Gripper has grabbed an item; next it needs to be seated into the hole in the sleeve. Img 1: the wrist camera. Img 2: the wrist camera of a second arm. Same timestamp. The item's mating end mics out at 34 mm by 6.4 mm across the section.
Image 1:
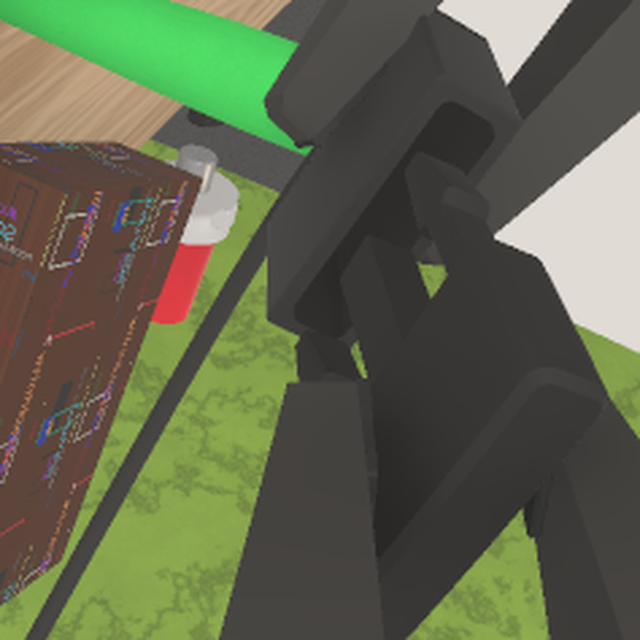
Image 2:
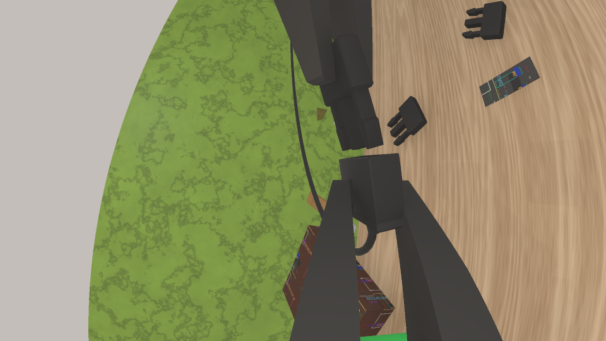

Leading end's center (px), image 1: (375, 263)
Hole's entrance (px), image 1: (390, 226)
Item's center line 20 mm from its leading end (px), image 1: (410, 369)
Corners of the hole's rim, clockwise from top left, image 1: (446, 96), (502, 129), (338, 342), (286, 316)
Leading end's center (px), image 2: (360, 148)
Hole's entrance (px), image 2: (364, 156)
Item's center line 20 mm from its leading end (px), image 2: (348, 102)
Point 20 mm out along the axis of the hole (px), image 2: (357, 108)
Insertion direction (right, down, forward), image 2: [0.15, 0.99, 0.05]
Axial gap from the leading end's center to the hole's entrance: 3.6 mm
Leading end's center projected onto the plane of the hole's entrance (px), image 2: (362, 156)
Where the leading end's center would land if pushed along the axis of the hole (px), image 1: (373, 247)
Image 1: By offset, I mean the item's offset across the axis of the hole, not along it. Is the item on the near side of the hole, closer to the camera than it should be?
No
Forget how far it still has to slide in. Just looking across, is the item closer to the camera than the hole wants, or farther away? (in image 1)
farther away
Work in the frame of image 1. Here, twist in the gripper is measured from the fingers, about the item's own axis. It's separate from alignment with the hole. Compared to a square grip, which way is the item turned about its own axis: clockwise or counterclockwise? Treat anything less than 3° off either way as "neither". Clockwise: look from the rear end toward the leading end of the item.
Clockwise
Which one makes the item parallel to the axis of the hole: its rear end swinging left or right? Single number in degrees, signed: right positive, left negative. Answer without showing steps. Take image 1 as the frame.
-7
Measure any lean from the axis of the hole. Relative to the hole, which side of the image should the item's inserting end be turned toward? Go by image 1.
Right
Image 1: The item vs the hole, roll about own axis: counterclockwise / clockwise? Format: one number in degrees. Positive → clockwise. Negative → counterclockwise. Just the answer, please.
-4
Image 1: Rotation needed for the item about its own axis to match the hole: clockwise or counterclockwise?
Clockwise
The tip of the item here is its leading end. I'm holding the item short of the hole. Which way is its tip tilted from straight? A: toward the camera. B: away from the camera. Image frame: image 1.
A
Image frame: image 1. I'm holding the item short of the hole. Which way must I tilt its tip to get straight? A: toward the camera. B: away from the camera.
B
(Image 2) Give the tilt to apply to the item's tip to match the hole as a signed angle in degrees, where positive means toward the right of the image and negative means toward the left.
-6°
